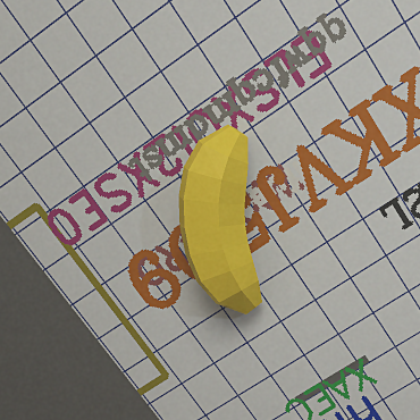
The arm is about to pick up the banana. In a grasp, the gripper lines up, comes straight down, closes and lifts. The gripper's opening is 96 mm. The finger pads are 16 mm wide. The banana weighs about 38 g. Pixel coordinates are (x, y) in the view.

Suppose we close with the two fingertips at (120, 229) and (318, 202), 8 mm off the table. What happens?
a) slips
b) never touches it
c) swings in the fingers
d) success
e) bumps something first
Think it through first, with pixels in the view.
Way in: clear.
The fingers overlap it by 18 mm from their tips.
Width at the pads: 32 mm
Once gripped, the pads press on it about 5° from head-on.
Weight: about 38 g
Center of mass: (218, 224), 4 mm horizontally from the middle of where it's gripped
The pads can hold that.
Answer: d
